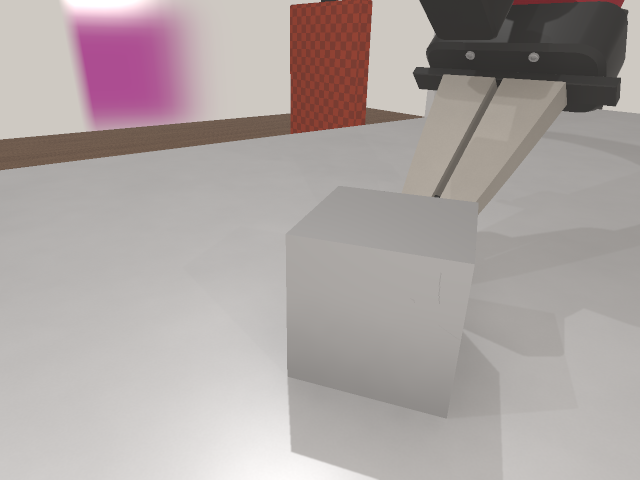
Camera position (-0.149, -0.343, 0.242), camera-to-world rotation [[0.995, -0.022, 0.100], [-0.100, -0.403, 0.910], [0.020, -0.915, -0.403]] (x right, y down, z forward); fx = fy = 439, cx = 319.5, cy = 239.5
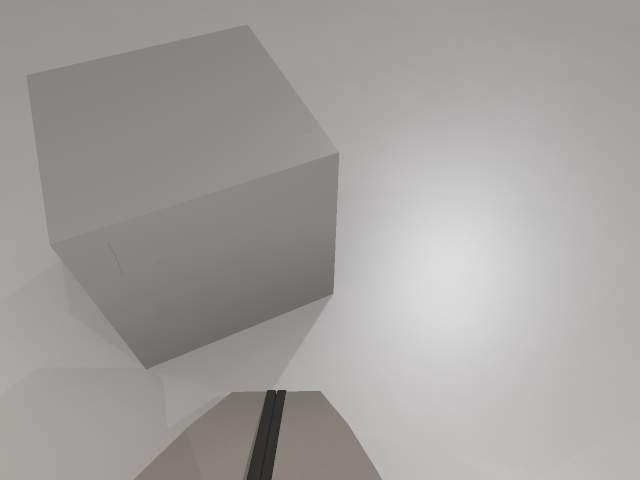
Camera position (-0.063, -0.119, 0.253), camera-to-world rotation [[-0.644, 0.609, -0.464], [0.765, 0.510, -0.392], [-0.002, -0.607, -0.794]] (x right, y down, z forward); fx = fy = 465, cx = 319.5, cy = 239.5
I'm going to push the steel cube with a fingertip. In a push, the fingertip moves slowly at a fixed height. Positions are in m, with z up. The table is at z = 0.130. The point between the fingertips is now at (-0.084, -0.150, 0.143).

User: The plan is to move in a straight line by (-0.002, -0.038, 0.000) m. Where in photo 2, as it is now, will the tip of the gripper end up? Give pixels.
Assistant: (179, 304)

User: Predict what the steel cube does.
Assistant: It slides, and turns clockwise by about 15° (seen from above).

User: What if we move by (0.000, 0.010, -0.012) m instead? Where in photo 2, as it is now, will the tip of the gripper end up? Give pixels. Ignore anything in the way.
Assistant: (310, 442)

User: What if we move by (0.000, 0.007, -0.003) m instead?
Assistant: (301, 423)

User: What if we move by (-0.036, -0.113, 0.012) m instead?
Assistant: (108, 99)

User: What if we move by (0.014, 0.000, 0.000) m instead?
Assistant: (234, 448)

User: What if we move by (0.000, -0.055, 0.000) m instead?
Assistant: (135, 274)
